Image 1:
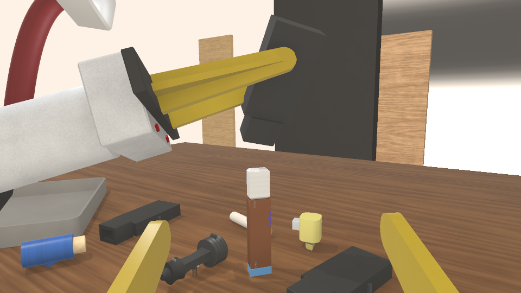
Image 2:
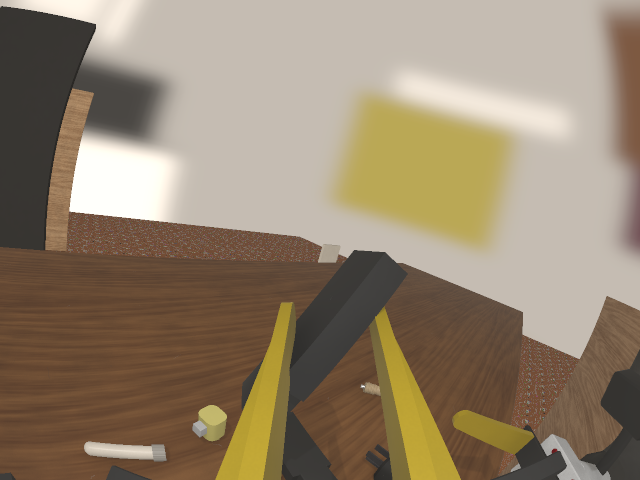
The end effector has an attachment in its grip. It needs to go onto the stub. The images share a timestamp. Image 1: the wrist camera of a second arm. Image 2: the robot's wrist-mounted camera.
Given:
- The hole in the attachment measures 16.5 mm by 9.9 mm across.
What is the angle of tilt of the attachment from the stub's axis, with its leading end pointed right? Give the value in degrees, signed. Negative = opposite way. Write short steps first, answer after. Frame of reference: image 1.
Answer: Leading end at (256, 137)
50 mm back along its center line: (279, 76)
If it were straight, that would be at (255, 69)
The difference has a component of 23.4 px right
At about 1.44 px/mm, that's 23.4 / 1.44 = 16.2 mm
Its upper end leans asin(16.2 / 50) = 19° that way, so its leading end points left
Answer: -19
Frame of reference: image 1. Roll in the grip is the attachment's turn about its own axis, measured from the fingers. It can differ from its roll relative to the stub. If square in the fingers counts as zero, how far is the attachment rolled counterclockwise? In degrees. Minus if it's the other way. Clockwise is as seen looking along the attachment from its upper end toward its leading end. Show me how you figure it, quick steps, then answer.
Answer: Across its leading end, its midline runs from (241, 135) to (271, 140)
Square in the fingers, that would run from (241, 132) to (271, 143)
So it's rolled about 20° counterclockwise
Answer: 20
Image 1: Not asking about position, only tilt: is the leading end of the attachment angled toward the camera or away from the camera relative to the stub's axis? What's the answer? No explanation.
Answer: away
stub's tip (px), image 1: (257, 168)
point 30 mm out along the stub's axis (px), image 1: (257, 129)
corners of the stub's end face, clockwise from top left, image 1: (248, 168), (264, 167), (267, 168), (250, 170)
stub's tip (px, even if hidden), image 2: (251, 434)
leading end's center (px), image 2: (257, 404)
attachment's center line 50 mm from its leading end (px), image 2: (328, 322)
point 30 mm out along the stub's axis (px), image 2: (261, 394)
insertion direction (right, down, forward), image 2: [-0.27, 0.95, 0.15]
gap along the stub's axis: 23.5 mm
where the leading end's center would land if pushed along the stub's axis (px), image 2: (250, 435)
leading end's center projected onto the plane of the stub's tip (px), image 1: (256, 168)
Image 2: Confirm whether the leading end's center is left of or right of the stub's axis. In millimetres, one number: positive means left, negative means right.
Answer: 0.7
